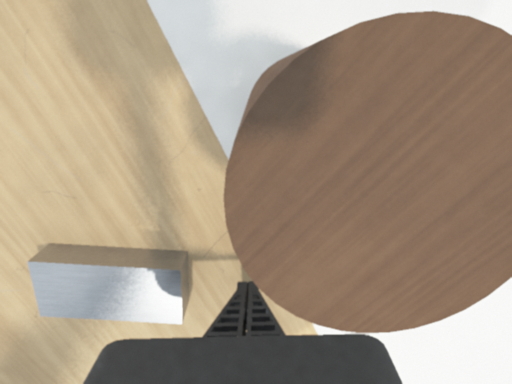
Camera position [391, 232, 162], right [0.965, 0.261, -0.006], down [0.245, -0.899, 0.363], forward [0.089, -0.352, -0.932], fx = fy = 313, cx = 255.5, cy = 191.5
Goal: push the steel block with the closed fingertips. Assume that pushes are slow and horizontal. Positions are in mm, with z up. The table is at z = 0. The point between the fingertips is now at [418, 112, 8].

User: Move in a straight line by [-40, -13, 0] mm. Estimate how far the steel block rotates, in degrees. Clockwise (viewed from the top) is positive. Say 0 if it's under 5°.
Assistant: 0

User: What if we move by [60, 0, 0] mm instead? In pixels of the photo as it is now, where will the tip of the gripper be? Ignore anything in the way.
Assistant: [342, 310]
